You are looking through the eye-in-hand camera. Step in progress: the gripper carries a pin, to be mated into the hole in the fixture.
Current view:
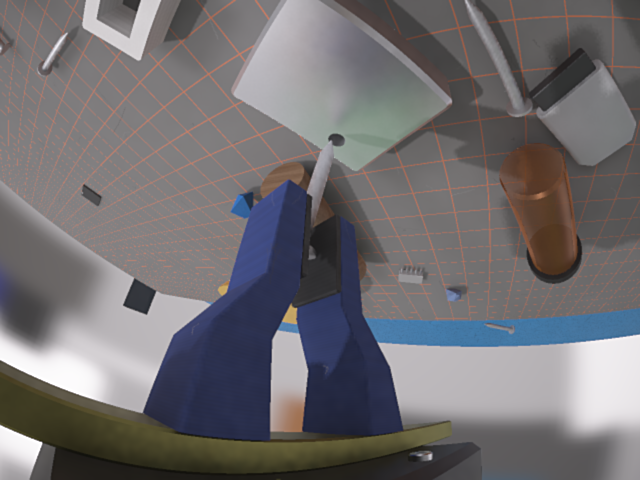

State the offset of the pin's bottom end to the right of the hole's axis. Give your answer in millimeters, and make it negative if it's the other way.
-1.7

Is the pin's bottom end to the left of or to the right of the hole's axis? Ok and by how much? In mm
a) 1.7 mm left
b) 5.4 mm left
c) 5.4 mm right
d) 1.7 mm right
a

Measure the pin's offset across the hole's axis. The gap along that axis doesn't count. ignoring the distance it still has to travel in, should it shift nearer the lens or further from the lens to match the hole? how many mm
further from the lens, 2.8 mm
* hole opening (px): (336, 140)
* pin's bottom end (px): (331, 141)
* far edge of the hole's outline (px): (334, 146)
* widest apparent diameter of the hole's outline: 17 px
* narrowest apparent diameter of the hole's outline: 13 px
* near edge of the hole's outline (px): (338, 133)
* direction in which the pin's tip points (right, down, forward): [0.23, -0.85, 0.48]

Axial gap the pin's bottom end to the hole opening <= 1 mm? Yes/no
no
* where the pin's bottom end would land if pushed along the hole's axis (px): (333, 133)
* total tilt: 0°
